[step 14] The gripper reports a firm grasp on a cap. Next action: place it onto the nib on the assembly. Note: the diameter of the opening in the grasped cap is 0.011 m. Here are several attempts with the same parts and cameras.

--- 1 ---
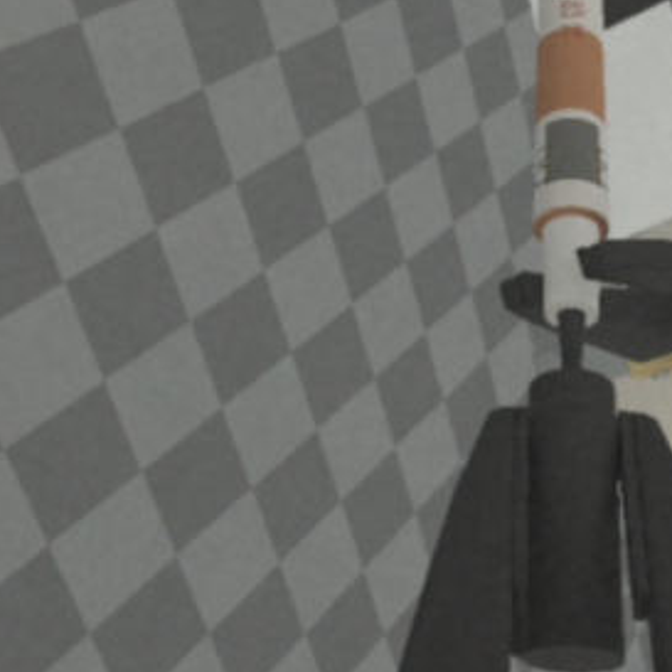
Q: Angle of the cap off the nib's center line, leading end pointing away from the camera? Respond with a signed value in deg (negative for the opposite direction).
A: 0.0
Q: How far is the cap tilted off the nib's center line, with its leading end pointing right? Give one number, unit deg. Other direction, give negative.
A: 0.0
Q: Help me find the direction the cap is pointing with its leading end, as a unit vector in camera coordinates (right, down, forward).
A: [0.04, -0.77, 0.64]

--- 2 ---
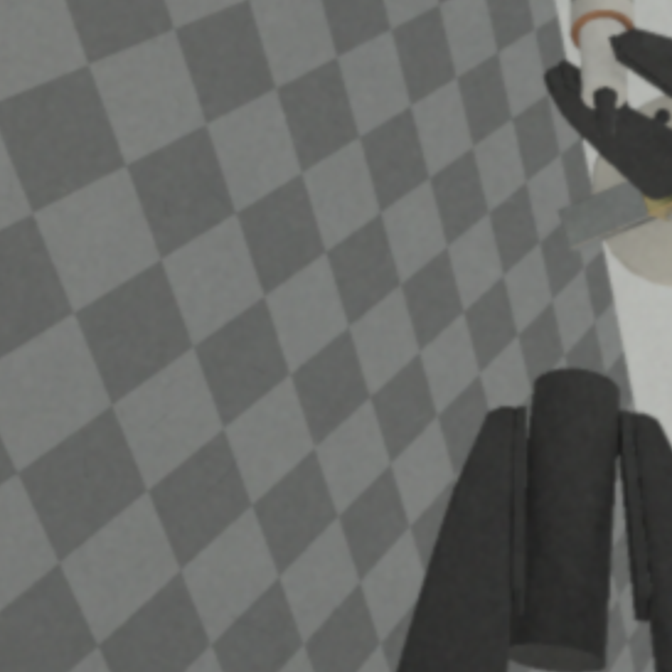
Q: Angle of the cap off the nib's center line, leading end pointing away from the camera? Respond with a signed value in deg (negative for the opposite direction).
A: -0.1
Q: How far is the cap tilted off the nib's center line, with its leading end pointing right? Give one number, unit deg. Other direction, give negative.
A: 4.7
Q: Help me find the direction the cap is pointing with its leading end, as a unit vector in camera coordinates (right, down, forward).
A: [0.13, -0.77, 0.63]

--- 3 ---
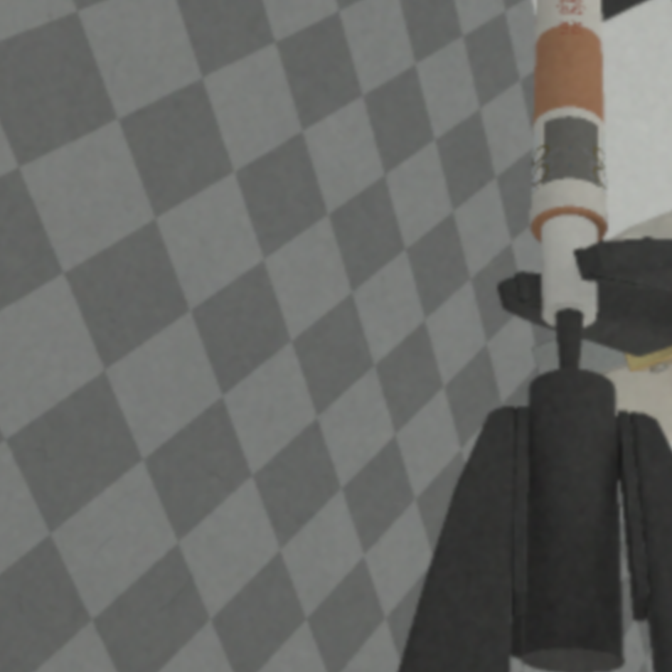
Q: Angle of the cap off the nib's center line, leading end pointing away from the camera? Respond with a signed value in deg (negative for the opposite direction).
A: 0.0
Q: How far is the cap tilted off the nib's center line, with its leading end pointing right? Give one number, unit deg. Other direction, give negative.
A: 0.1
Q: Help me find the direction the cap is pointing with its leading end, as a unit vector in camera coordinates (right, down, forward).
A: [0.04, -0.78, 0.62]

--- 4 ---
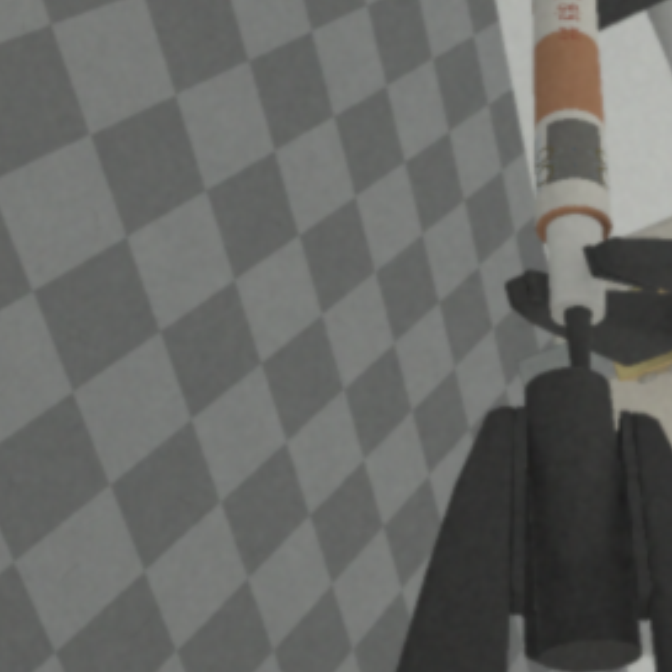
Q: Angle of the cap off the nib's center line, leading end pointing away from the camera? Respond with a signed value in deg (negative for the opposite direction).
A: 1.3
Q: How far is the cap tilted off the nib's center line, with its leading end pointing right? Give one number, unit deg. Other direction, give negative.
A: -2.7
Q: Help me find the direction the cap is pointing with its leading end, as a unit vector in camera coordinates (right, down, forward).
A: [-0.03, -0.74, 0.67]

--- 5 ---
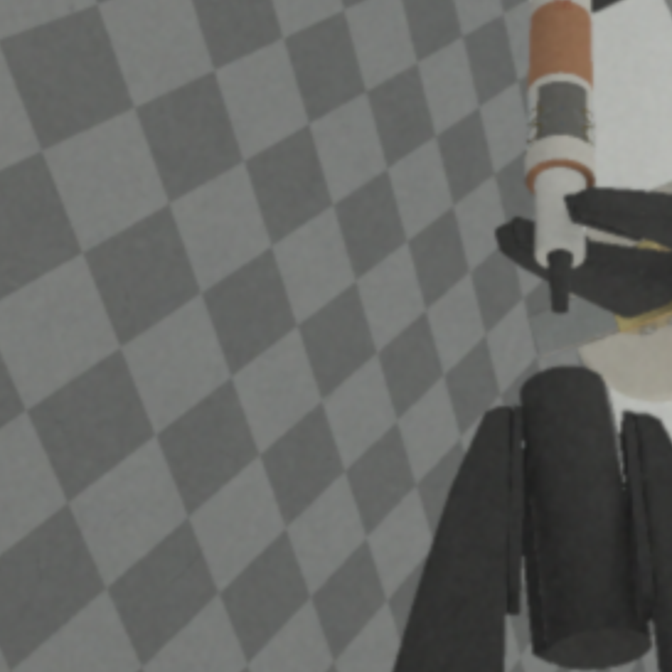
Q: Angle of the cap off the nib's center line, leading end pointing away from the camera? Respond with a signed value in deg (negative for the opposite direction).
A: 5.9
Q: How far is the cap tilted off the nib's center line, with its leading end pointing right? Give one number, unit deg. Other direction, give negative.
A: -7.1
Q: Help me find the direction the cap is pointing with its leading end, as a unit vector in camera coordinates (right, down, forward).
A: [-0.08, -0.69, 0.72]

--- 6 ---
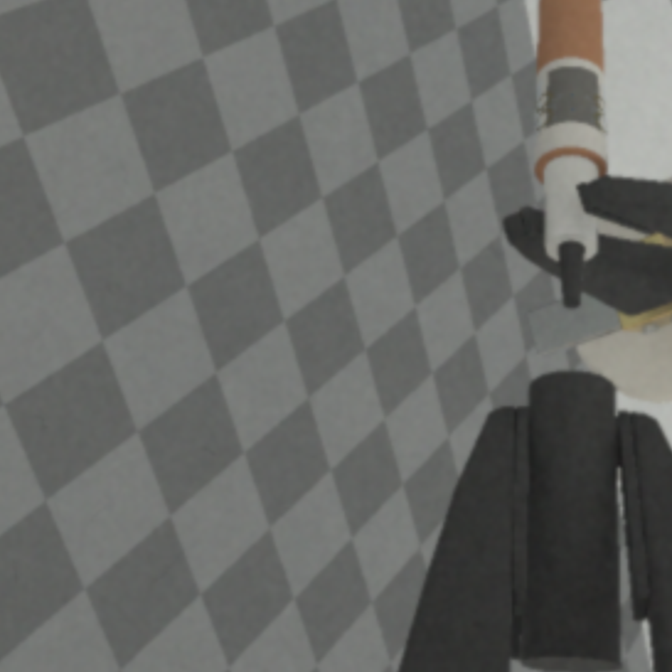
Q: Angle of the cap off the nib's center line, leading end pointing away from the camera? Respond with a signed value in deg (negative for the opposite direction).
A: -5.3
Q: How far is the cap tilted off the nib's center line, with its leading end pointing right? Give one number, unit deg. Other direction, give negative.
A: 0.5
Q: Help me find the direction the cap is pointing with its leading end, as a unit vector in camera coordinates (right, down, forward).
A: [0.05, -0.82, 0.56]

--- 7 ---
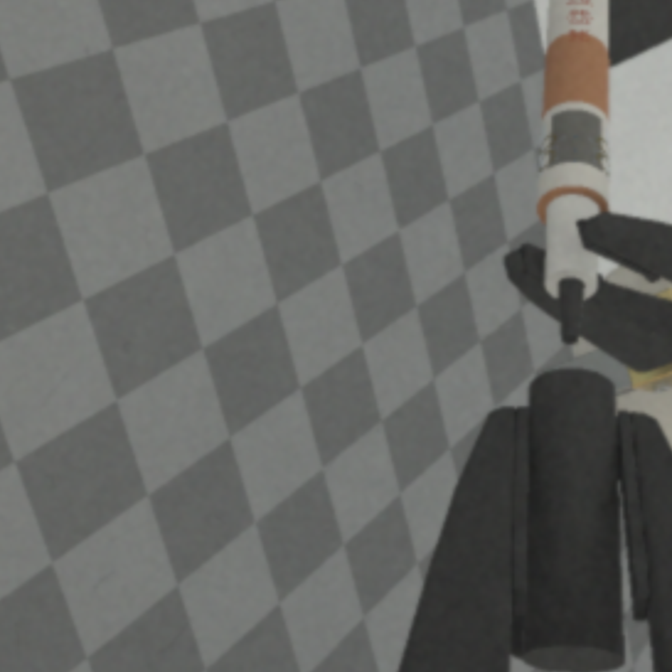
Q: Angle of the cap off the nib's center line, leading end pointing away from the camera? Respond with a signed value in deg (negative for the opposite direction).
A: -5.0
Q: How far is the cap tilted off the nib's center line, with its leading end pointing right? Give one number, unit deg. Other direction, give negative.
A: -1.5
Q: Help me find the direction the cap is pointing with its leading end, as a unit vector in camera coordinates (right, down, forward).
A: [0.04, -0.77, 0.64]

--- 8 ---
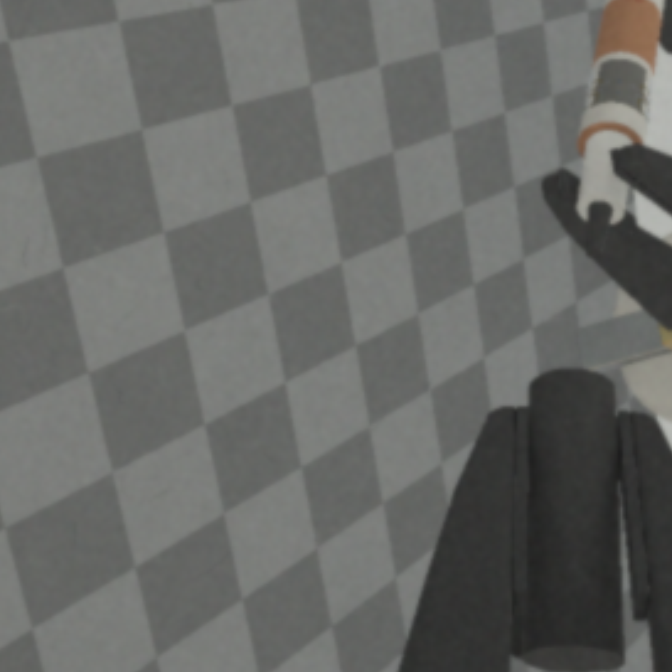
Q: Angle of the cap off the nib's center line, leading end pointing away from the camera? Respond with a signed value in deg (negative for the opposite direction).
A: -6.2
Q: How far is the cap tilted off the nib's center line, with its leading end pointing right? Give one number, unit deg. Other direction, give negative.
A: -8.6
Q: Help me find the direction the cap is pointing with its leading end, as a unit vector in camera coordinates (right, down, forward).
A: [0.04, -0.77, 0.64]
